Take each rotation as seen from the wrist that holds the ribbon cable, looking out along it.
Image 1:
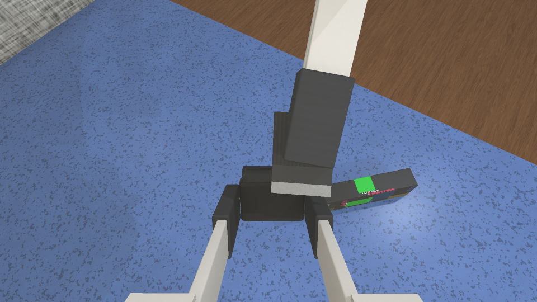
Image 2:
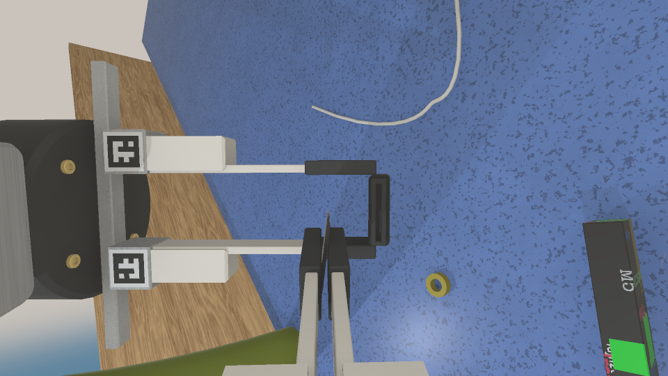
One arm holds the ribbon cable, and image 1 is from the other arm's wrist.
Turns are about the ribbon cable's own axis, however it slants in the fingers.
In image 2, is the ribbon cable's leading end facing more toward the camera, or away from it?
Away

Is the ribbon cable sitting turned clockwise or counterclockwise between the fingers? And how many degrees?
Clockwise, 7°

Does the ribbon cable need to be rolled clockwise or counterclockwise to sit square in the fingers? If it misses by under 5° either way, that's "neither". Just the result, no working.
Counterclockwise
